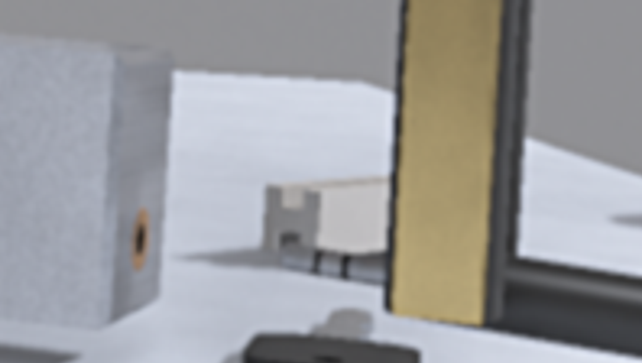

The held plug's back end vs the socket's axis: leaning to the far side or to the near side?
Near side

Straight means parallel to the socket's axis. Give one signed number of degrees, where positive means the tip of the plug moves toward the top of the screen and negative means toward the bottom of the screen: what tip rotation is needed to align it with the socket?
-3.3

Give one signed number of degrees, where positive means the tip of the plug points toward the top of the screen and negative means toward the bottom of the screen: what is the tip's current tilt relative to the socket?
3.3
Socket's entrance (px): [140, 239]
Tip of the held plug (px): [284, 255]
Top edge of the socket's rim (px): [142, 222]
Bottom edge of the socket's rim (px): [138, 256]
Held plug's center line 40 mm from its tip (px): [615, 313]
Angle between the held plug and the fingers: 93.5°
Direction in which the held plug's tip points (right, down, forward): [-0.89, -0.11, 0.45]
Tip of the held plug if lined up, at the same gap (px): [285, 255]
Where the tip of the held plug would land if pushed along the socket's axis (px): [138, 239]
